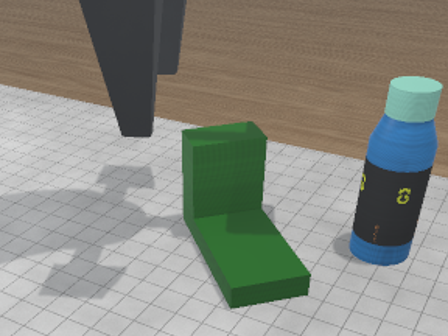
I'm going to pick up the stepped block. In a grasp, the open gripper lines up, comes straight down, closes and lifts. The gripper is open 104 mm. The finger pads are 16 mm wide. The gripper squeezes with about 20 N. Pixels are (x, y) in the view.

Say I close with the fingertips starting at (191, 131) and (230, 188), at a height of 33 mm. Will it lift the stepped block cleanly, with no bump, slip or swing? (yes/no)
no
